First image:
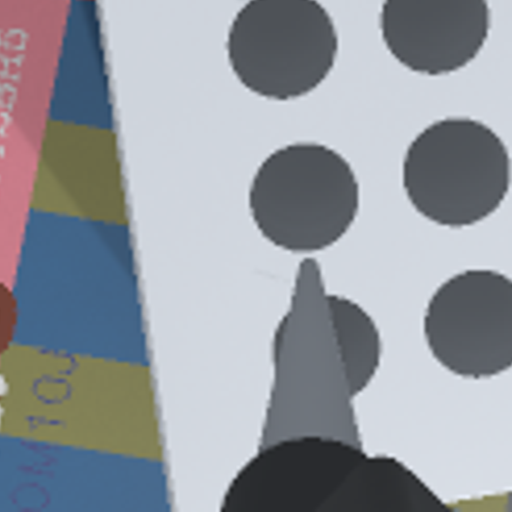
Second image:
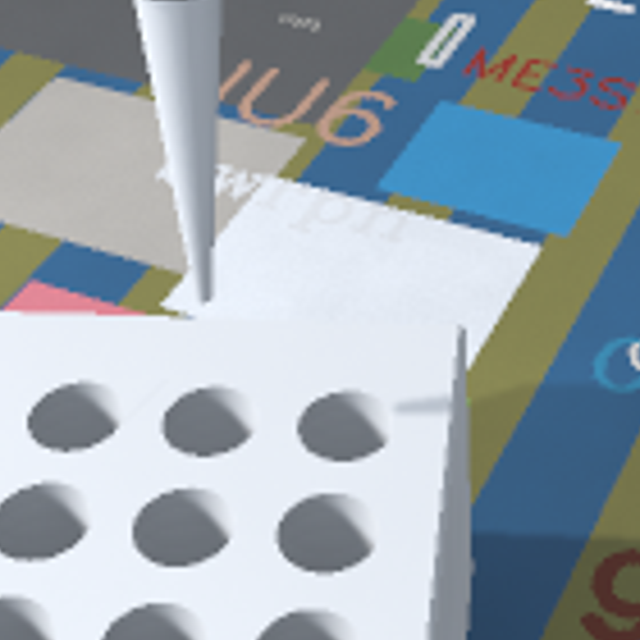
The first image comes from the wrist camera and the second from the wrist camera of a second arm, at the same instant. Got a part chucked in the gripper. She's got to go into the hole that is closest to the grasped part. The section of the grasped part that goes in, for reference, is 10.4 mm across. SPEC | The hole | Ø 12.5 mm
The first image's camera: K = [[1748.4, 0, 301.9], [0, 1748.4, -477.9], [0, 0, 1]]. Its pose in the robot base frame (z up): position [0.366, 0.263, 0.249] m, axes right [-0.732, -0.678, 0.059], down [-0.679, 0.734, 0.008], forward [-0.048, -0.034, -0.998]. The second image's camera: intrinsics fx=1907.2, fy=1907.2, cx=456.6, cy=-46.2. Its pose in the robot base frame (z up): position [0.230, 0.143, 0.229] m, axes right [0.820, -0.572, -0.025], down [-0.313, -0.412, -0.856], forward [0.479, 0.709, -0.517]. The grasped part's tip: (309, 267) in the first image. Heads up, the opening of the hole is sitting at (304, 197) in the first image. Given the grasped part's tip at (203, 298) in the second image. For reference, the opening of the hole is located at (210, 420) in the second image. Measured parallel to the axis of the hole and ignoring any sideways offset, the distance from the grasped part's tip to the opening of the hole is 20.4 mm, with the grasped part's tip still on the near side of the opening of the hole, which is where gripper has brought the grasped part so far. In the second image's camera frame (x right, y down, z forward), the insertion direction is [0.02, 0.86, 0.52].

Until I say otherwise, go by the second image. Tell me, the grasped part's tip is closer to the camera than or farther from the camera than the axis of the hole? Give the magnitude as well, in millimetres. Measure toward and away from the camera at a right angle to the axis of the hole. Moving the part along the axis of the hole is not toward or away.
Farther, 0.3 mm
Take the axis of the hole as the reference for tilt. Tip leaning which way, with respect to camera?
Toward the camera.
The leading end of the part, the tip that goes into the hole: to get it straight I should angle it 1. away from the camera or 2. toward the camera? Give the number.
1
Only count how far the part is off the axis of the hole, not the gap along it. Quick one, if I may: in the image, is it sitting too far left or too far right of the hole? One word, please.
right
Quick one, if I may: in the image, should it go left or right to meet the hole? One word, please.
left
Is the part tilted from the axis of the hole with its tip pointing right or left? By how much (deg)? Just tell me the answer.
Left, 2 deg
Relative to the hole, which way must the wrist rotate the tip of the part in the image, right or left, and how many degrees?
Right, 2 degrees
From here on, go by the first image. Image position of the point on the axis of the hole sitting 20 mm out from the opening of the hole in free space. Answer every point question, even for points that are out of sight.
(315, 273)
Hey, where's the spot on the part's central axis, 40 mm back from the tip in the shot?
(311, 480)
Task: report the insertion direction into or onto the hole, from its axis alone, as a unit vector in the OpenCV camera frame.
[-0.06, -0.01, 1.00]
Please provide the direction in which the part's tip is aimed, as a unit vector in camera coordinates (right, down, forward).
[0.00, 0.00, 1.00]
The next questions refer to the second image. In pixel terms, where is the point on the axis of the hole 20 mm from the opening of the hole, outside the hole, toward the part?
(195, 303)
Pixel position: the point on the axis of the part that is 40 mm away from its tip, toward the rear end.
(180, 20)
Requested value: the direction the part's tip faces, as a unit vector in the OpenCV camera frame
[0.00, 0.88, 0.47]
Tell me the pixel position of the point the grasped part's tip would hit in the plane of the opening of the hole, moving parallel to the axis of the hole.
(218, 417)
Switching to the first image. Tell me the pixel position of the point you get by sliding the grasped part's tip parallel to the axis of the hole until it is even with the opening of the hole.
(297, 190)
